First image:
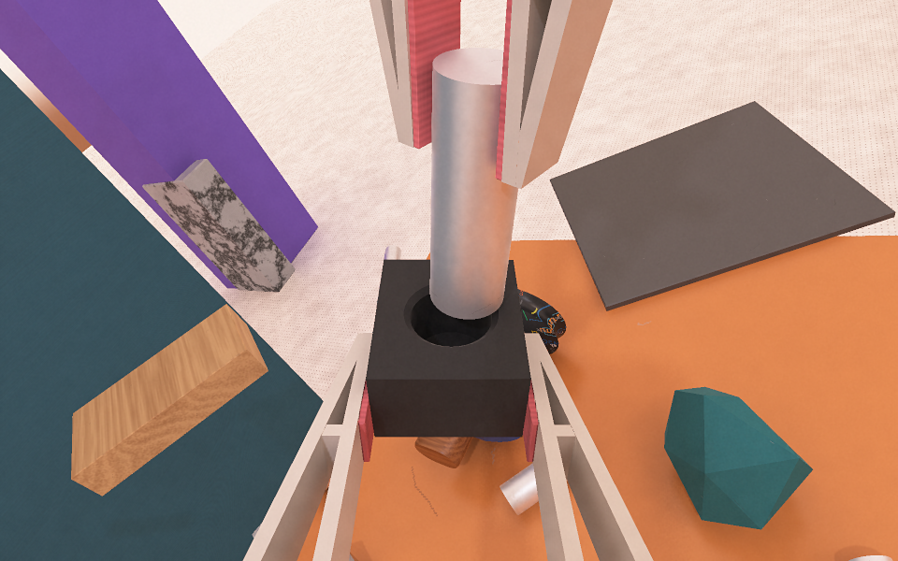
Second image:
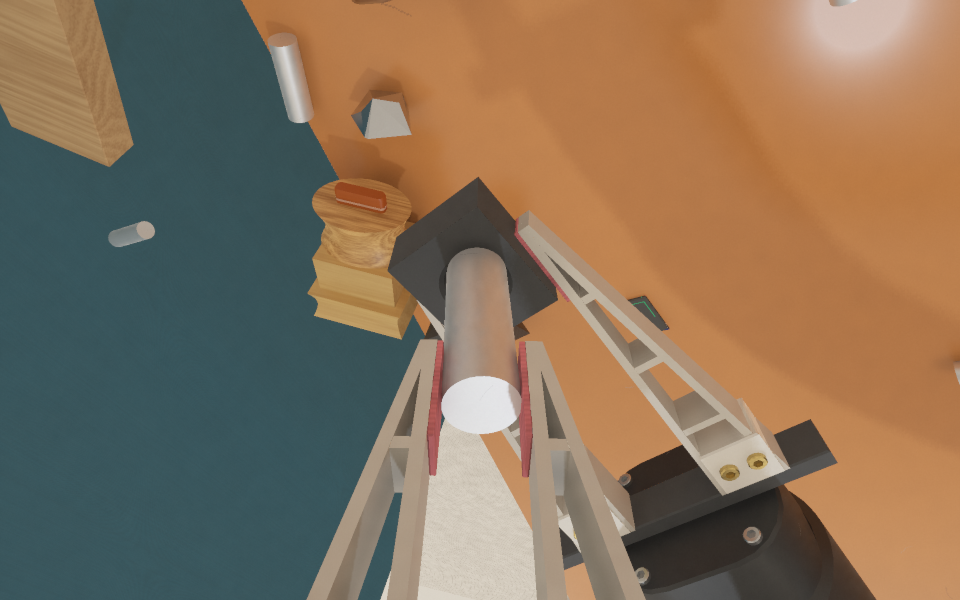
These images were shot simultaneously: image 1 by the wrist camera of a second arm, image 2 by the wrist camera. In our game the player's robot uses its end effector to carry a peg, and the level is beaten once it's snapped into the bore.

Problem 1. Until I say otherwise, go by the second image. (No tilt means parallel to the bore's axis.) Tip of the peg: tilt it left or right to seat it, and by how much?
Right by 2°
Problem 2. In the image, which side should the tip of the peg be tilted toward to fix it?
Right
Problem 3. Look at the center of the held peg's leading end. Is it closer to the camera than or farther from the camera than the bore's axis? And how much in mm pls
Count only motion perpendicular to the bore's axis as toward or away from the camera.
4.2 mm closer
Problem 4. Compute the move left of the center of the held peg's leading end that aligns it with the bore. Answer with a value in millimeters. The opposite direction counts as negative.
0.1
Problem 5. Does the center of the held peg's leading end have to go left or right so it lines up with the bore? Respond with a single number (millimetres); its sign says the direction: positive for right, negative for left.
-0.1
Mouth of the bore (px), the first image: (451, 311)
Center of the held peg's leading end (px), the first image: (466, 293)
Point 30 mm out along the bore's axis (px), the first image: (452, 160)
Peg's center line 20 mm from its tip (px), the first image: (473, 200)
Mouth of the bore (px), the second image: (475, 284)
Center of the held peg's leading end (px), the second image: (476, 273)
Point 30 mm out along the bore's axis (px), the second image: (472, 373)
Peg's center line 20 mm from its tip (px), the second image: (478, 328)
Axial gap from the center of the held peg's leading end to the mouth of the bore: 1.8 mm
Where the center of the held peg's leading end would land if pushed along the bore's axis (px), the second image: (476, 269)
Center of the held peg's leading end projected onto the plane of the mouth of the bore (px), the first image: (466, 300)
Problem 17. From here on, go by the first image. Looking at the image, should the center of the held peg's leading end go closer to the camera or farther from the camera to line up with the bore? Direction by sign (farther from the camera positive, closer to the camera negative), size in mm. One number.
-3.2
